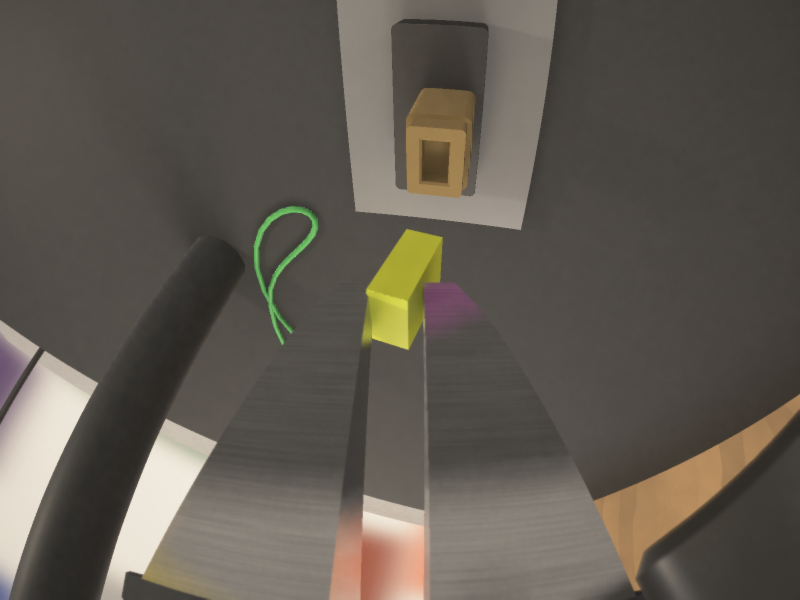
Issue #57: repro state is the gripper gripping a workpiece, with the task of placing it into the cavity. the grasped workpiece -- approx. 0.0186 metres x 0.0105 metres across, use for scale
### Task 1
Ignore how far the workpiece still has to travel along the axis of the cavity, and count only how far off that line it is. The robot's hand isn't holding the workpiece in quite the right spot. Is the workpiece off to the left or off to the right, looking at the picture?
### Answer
It's off to the right.
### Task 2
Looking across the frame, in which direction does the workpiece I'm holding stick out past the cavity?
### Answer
To the right.
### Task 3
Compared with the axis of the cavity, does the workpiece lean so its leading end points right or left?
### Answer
right
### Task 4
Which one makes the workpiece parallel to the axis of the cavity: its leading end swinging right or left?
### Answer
left
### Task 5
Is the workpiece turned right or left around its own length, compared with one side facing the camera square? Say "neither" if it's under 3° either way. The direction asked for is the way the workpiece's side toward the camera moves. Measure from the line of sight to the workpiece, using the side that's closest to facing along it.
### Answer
left
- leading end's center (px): [424, 258]
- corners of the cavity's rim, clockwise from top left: [421, 140], [449, 143], [447, 184], [421, 182]
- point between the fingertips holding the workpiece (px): [397, 294]
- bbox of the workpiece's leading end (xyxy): [406, 228, 442, 286]
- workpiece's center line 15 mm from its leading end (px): [404, 293]
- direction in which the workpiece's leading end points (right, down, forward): [0.38, -0.67, 0.63]
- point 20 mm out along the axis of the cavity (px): [427, 187]
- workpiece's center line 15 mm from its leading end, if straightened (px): [415, 295]
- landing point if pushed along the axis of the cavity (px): [445, 165]
